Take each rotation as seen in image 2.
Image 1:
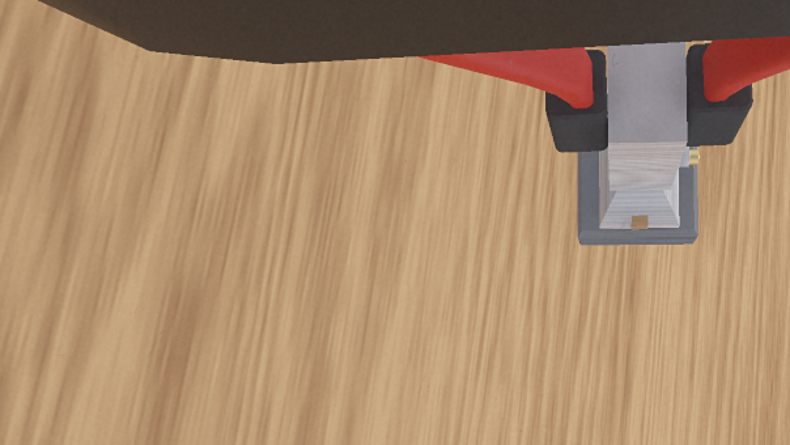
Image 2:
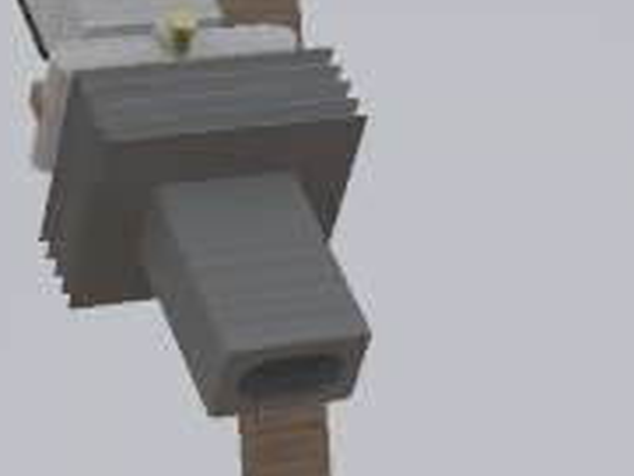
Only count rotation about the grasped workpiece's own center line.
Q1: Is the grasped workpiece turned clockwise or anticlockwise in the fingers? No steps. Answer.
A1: Anticlockwise
